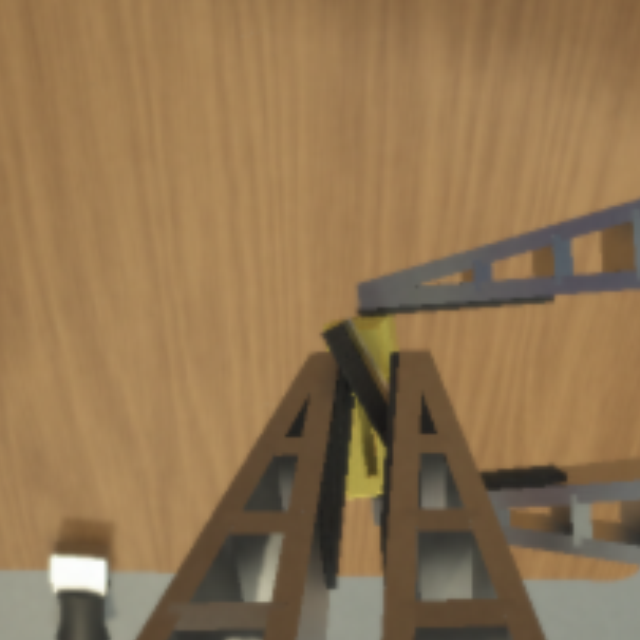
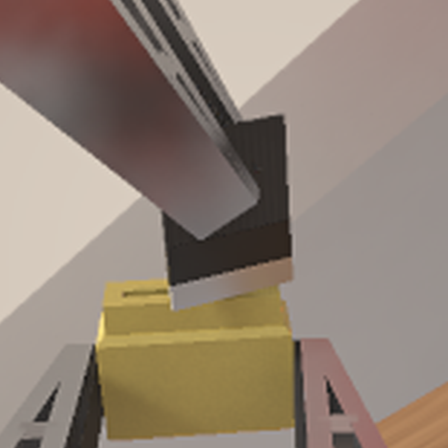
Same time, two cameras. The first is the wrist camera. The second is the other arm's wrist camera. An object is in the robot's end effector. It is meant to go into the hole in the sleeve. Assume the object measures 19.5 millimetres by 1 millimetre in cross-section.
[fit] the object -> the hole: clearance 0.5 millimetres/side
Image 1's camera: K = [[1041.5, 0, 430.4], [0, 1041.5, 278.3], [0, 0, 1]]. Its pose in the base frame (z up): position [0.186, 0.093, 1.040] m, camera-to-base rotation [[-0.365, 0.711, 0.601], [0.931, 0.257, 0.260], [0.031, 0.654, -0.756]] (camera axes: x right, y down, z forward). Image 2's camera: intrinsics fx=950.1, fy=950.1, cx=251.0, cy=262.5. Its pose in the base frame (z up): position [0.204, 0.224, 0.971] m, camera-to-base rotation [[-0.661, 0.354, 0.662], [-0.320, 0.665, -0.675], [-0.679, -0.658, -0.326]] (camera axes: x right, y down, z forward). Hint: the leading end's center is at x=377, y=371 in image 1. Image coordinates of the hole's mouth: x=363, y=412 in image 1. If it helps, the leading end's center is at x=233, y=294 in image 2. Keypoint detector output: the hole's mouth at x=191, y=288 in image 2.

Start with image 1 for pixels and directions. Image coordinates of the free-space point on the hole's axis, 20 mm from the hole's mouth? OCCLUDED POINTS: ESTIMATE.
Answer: x=350, y=432

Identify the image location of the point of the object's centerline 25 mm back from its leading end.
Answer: x=358, y=394

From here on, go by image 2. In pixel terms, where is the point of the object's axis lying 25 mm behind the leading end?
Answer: x=221, y=132

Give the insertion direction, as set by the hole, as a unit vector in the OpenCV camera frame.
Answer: [0.04, 0.90, 0.44]

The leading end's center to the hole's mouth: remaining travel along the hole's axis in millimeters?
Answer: 0.2 mm

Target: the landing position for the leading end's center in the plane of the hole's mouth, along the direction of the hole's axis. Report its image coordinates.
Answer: x=233, y=295

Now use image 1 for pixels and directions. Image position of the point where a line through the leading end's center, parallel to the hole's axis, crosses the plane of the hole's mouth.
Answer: x=377, y=371

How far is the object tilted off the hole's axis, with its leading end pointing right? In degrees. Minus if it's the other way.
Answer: 1

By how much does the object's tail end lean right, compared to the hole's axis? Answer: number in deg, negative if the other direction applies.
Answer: -1

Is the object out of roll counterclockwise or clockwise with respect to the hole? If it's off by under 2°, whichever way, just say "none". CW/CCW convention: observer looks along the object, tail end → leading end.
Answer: Counterclockwise

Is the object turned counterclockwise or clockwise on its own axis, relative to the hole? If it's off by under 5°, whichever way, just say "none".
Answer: Counterclockwise

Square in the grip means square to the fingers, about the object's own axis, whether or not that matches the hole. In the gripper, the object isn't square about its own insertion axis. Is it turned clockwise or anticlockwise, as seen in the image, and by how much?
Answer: anticlockwise, 28°

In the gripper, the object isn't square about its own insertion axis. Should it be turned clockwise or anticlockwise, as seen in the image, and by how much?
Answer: clockwise, 28°

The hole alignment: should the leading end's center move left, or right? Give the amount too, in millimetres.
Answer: Left, 2.2 mm

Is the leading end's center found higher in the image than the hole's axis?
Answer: Yes

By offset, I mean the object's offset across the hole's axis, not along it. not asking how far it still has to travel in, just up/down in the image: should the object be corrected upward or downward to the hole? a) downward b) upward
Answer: a

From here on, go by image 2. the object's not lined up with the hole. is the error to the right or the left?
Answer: to the right
